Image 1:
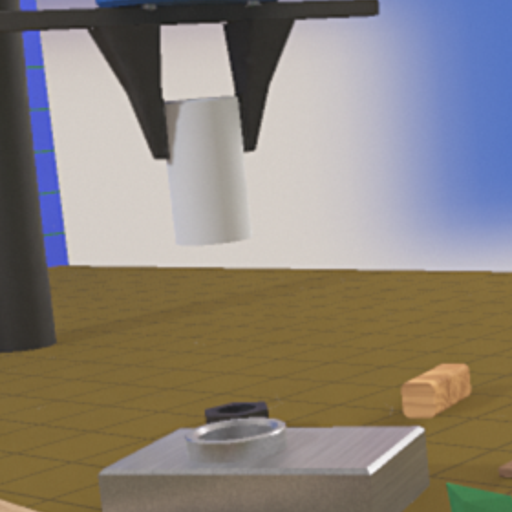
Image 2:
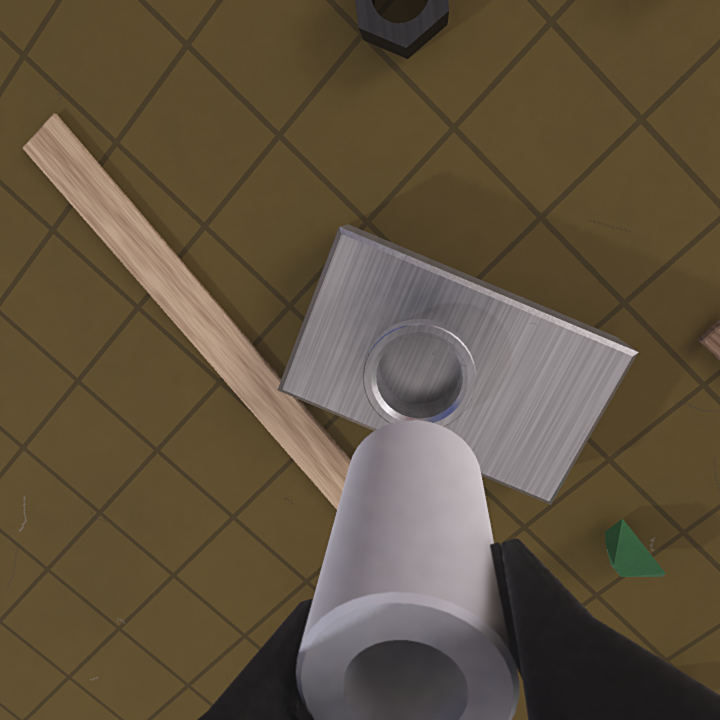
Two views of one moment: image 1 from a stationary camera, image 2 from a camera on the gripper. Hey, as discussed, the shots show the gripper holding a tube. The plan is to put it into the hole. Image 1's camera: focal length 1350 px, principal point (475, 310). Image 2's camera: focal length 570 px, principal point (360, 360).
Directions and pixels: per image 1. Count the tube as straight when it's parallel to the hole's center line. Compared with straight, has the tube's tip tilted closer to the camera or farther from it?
Farther from the camera.
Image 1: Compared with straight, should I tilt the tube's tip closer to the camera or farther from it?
Closer to the camera.
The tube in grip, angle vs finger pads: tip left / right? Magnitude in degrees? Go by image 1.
Right, 1°
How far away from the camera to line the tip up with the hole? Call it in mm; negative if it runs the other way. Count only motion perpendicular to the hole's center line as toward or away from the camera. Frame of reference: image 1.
0
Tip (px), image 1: (214, 240)
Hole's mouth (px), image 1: (235, 429)
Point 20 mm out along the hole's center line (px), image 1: (229, 372)
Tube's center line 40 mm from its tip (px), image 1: (200, 120)
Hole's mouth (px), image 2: (419, 379)
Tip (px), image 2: (414, 481)
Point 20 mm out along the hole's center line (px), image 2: (418, 401)
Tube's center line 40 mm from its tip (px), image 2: (407, 642)
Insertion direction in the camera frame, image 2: [0.11, -0.27, 0.96]
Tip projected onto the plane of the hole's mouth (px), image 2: (418, 379)
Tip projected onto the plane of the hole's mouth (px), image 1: (235, 429)
